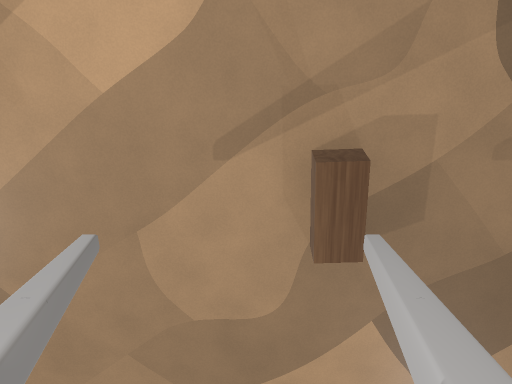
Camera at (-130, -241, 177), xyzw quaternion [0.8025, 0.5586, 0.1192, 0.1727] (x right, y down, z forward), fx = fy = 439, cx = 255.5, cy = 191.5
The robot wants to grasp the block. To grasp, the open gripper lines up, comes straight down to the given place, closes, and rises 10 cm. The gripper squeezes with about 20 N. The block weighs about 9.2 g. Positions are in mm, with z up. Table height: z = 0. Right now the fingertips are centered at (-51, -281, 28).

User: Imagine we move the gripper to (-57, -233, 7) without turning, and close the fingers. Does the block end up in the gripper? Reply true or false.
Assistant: true

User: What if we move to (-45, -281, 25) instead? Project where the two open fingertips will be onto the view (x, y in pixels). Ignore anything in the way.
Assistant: (108, 248) and (365, 248)

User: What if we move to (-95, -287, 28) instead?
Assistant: (23, 145) and (316, 145)

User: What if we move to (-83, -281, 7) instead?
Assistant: (77, 151) and (332, 151)

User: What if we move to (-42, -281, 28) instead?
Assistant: (109, 259) and (369, 259)

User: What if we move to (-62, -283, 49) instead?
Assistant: (56, 248) and (363, 248)
